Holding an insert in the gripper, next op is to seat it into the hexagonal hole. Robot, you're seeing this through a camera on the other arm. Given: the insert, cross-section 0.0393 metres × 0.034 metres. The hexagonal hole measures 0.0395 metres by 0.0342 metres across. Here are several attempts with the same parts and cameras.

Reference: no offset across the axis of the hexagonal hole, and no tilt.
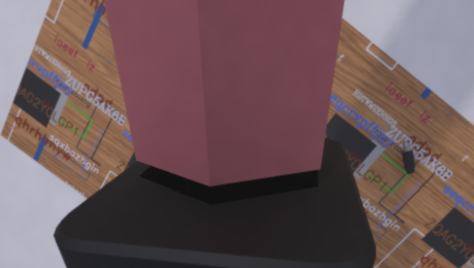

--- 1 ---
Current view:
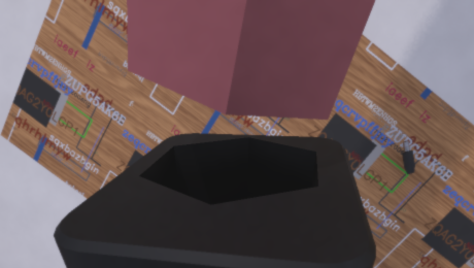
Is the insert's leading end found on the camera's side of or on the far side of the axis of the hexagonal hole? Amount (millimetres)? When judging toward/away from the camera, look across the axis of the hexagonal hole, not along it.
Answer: Far side, 2.2 mm
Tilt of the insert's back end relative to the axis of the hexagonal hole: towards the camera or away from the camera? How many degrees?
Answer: Towards, 6 degrees
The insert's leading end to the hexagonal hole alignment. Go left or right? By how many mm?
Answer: Left, 0.3 mm
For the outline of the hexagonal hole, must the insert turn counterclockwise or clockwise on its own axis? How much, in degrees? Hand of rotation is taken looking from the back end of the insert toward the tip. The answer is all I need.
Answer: Clockwise, 8 degrees
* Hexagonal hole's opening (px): (234, 162)
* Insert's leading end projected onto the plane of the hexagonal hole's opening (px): (235, 159)
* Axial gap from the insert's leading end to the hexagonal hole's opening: 15.0 mm

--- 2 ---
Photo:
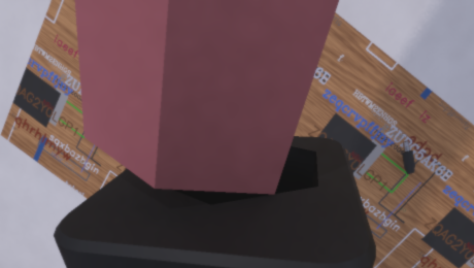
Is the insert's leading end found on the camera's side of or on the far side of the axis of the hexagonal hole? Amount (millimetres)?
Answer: Camera's side, 3.0 mm
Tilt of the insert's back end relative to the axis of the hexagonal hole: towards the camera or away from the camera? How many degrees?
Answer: Towards, 3 degrees
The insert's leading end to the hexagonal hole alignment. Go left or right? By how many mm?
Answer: Right, 7.7 mm
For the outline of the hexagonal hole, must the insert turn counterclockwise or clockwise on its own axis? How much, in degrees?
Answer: Counterclockwise, 1 degree
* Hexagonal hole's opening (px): (234, 162)
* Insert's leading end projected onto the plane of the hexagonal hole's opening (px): (197, 169)
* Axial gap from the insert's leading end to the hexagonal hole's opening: 4.3 mm

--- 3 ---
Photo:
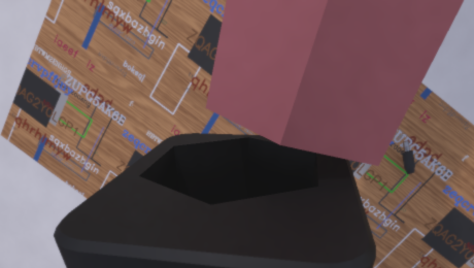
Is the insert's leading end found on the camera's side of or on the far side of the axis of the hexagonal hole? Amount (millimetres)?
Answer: Far side, 5.6 mm
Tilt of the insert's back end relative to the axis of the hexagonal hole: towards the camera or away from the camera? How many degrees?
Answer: Away, 4 degrees
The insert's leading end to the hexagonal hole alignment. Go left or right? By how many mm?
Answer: Left, 12.7 mm
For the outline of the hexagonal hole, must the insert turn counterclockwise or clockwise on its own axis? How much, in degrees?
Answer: Counterclockwise, 7 degrees
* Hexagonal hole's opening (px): (234, 162)
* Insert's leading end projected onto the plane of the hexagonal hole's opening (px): (293, 154)
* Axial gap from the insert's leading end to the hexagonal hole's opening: 5.5 mm

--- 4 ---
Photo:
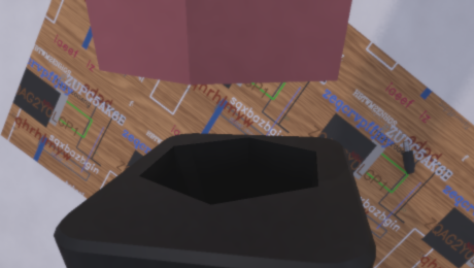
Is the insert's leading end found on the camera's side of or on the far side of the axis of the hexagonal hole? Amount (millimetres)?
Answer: Camera's side, 5.5 mm
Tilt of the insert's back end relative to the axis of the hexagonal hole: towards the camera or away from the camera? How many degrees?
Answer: 0 degrees
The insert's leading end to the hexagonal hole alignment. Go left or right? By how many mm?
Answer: Right, 1.0 mm
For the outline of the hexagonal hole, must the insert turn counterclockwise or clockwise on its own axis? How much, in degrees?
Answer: 0 degrees
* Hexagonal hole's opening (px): (234, 162)
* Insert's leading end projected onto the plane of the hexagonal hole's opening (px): (229, 172)
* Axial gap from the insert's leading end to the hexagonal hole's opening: 17.8 mm

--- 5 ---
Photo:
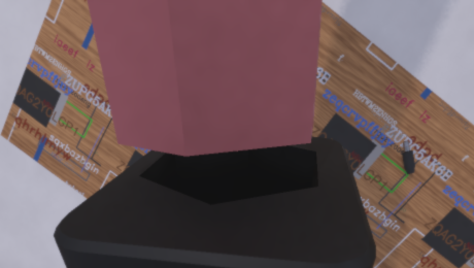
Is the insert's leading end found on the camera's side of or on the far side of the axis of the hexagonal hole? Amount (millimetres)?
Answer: Camera's side, 1.7 mm
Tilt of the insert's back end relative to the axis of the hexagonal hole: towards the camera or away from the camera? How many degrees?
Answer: Away, 6 degrees
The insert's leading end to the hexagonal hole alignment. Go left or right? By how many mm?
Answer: Right, 2.2 mm
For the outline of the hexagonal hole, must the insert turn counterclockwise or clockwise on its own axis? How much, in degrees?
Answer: Counterclockwise, 2 degrees
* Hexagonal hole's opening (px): (234, 162)
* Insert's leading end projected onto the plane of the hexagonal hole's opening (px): (223, 166)
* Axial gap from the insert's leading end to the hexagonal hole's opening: 6.4 mm

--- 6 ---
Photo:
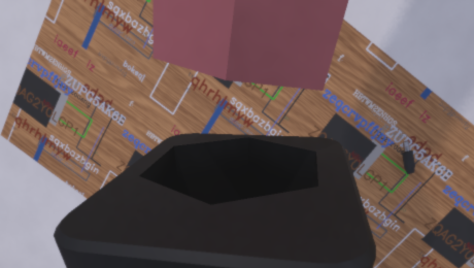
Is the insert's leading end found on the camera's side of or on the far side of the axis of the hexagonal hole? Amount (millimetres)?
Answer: Far side, 14.4 mm
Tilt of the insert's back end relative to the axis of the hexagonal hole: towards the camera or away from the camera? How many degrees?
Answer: Towards, 1 degree
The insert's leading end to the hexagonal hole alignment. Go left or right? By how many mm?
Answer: Left, 2.4 mm
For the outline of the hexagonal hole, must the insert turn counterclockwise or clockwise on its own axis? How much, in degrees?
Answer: 0 degrees
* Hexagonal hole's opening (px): (234, 162)
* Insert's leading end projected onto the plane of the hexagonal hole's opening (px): (244, 142)
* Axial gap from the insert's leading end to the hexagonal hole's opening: 15.9 mm

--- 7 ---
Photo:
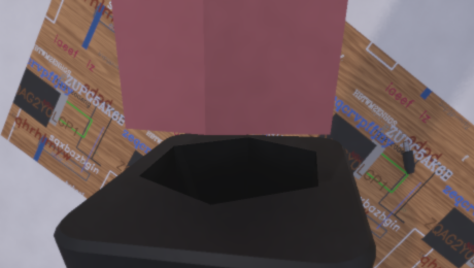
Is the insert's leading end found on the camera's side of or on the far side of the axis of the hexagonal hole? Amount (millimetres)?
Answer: Camera's side, 2.6 mm
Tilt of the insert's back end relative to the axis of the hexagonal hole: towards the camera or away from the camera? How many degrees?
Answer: Away, 11 degrees
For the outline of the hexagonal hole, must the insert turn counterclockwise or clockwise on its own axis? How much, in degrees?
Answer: 0 degrees
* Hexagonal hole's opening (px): (234, 162)
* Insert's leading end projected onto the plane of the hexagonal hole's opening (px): (234, 167)
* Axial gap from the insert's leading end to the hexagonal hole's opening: 7.6 mm
